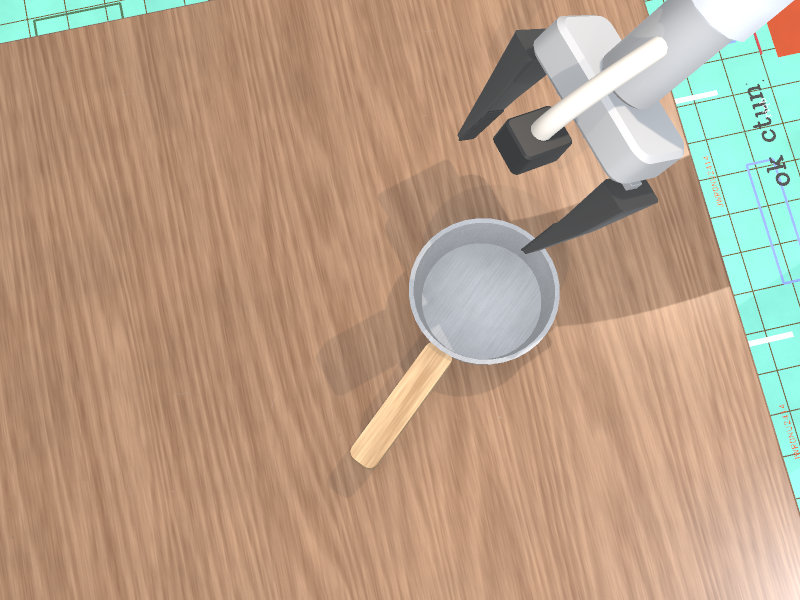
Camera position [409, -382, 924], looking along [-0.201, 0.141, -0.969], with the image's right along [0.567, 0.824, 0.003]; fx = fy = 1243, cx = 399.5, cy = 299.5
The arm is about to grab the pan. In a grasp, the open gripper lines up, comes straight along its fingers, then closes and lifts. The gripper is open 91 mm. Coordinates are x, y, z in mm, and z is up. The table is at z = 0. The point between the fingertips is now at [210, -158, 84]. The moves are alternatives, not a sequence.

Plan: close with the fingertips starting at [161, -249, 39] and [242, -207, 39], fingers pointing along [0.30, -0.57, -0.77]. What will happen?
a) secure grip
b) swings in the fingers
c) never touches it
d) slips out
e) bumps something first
d

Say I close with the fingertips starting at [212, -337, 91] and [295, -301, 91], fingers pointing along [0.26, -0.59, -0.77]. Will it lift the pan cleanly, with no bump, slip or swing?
No.

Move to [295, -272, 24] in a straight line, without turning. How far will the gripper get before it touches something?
About 125 mm

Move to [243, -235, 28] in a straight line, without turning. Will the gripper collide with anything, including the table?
Yes
